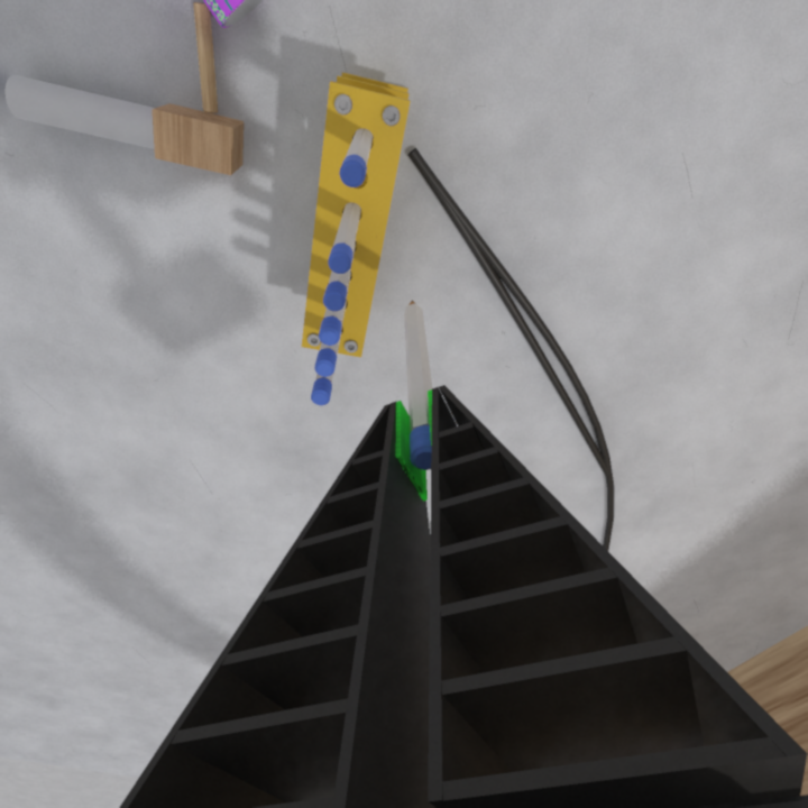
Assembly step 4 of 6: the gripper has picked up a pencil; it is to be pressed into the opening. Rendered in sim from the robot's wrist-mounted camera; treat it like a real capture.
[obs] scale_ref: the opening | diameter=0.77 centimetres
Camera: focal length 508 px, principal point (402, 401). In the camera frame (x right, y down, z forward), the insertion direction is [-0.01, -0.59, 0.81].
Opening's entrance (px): (357, 178)
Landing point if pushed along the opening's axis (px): (411, 280)
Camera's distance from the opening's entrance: 20.6 cm

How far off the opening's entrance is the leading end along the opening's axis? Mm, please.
Hard to tell from nearly end-on: roughly 2 to 24 mm. A side view would help.
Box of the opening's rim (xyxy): [347, 166, 367, 188]
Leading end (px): (412, 301)

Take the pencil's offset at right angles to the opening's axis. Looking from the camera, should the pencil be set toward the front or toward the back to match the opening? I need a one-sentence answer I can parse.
It should be set toward the front.

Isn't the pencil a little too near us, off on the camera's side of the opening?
No
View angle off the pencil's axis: 21°

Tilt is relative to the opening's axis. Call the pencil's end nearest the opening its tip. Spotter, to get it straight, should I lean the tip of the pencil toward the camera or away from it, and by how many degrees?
Toward the camera, 4°

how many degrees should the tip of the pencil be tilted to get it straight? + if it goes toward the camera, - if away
+4°
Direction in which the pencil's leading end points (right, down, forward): [-0.01, -0.53, 0.85]

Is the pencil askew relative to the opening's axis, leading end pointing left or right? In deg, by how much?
0°

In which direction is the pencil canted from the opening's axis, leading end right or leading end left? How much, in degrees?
0°
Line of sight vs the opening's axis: 13°

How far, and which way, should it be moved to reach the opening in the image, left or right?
23.6 mm left

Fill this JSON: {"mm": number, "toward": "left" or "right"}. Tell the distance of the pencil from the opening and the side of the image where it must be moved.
{"mm": 23.6, "toward": "left"}
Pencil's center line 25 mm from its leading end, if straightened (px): (413, 332)
